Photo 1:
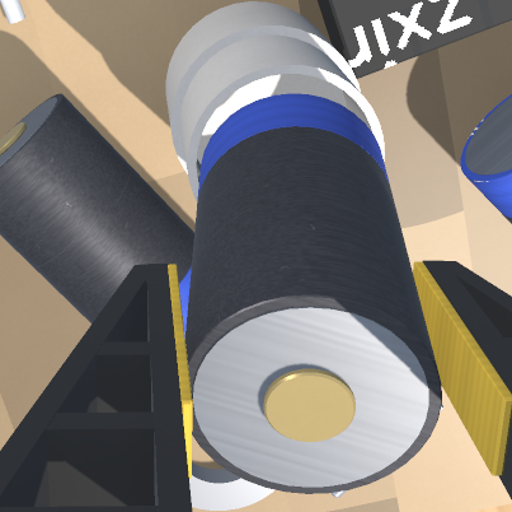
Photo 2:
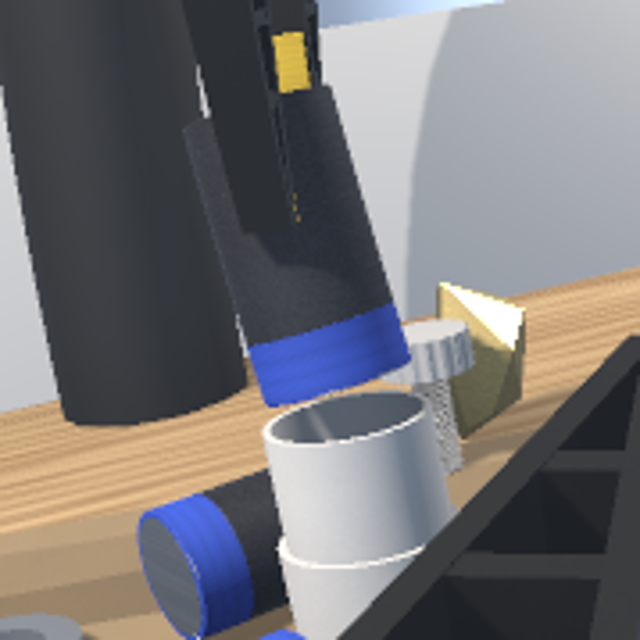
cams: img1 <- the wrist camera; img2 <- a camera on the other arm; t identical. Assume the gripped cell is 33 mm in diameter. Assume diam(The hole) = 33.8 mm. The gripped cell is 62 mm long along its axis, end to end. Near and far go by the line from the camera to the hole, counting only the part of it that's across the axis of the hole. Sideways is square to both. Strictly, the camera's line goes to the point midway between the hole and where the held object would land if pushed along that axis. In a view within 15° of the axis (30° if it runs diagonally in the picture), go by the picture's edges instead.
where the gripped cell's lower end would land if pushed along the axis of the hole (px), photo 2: (345,416)
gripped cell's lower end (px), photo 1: (290,176)
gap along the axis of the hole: 7 mm
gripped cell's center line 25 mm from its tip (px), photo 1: (296,250)
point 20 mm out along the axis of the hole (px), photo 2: (329,326)
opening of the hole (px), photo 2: (346,416)
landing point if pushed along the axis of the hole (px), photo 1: (284,162)
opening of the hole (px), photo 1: (285,161)
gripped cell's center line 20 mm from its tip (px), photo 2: (310,293)

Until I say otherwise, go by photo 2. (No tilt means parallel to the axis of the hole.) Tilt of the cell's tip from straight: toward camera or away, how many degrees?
Toward, 8°

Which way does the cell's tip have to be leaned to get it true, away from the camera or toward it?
Away
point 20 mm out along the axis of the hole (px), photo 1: (303,199)

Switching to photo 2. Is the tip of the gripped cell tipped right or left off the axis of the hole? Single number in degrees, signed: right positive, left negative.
7
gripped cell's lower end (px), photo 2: (339,383)
